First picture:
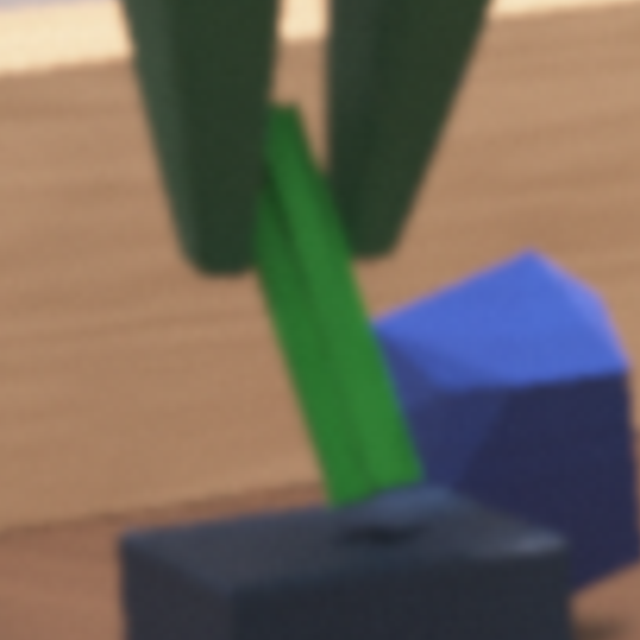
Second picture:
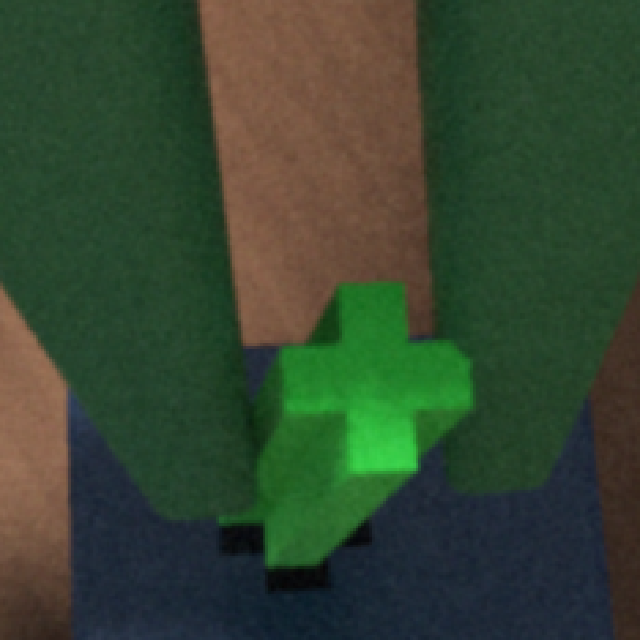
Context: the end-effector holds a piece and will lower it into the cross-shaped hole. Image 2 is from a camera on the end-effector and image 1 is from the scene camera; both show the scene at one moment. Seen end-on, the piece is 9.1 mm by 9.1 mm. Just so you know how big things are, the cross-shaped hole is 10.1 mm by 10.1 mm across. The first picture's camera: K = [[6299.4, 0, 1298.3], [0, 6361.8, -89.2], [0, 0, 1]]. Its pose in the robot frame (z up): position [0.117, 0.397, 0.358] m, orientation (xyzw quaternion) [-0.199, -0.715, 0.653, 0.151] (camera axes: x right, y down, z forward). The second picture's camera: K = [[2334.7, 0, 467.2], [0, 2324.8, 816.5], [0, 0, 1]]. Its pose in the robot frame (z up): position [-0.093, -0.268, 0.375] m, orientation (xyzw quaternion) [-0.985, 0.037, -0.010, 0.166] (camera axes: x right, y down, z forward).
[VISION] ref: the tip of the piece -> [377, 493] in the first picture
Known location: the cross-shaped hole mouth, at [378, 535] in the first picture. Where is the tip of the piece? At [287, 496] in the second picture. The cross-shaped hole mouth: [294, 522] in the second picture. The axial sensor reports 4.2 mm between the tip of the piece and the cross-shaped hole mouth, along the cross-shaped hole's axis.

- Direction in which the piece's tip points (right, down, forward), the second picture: [-0.18, 0.01, 0.98]
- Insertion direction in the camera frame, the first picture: [0.04, 0.99, 0.10]
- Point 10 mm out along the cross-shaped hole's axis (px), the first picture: [372, 436]
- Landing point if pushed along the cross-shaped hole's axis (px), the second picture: [291, 525]
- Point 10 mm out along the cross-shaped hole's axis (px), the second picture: [284, 450]
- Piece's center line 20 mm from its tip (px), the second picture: [325, 445]
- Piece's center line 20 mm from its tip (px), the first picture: [314, 304]
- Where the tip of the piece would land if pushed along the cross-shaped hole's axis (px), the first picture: [379, 535]

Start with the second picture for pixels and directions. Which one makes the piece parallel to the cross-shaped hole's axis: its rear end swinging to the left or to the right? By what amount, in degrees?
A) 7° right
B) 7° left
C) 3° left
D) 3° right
B

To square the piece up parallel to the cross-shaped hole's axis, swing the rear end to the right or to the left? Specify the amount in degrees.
Left, 7°

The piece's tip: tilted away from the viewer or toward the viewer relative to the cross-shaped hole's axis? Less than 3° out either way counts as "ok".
Away

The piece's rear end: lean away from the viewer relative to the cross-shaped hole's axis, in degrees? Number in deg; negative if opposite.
-20
